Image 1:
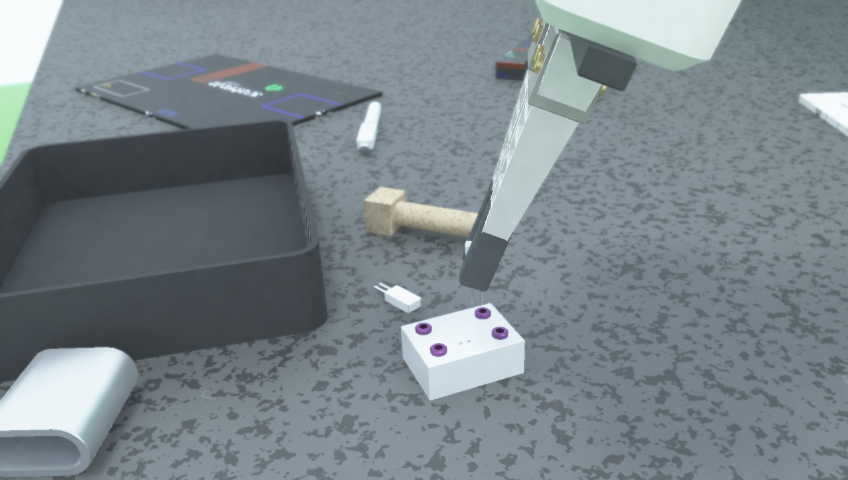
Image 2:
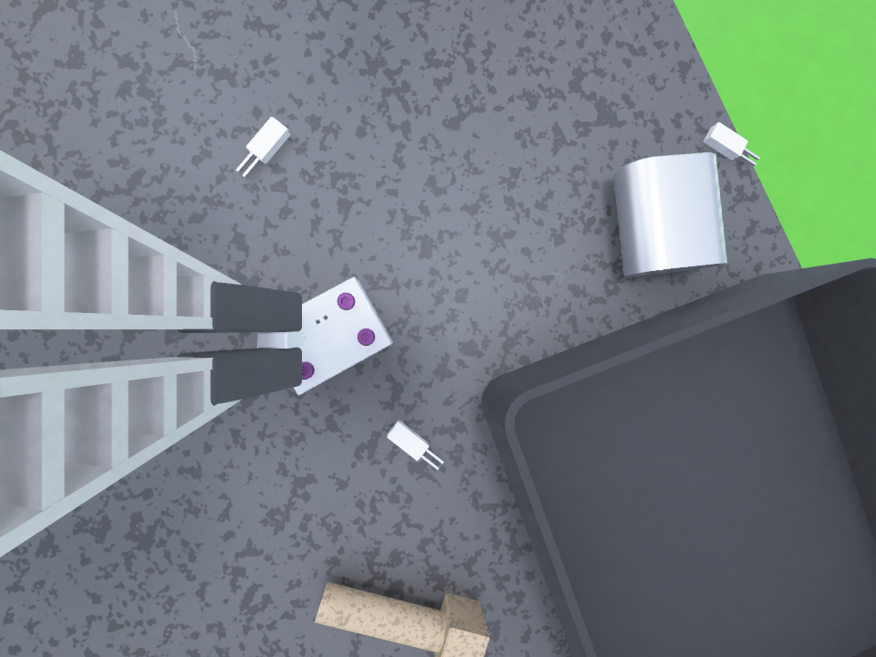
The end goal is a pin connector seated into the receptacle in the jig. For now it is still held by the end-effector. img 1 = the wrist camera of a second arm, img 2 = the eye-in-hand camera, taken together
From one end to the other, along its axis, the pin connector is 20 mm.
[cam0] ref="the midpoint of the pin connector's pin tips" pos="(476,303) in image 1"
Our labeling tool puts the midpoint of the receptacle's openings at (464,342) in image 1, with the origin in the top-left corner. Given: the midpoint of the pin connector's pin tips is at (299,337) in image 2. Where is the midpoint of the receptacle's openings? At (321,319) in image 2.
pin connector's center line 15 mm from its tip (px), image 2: (280,339)
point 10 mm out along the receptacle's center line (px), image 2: (313,318)
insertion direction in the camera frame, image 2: [-0.08, 0.00, 1.00]
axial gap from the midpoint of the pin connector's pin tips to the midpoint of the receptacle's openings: 10.5 mm
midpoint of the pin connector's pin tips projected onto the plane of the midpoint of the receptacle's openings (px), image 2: (309,337)
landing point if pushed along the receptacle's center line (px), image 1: (477,332)

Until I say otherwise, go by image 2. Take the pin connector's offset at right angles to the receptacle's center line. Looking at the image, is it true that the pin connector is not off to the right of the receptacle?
Yes

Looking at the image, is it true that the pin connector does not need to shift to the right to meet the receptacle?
No

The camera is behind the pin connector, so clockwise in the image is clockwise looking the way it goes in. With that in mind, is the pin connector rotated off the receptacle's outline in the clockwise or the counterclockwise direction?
It's rotated off in the clockwise direction.

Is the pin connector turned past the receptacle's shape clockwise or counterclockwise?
clockwise

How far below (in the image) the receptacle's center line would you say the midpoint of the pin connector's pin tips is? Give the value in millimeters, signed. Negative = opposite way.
5.1

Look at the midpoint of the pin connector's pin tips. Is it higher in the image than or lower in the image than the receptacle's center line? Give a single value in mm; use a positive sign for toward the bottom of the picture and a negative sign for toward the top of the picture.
5.1
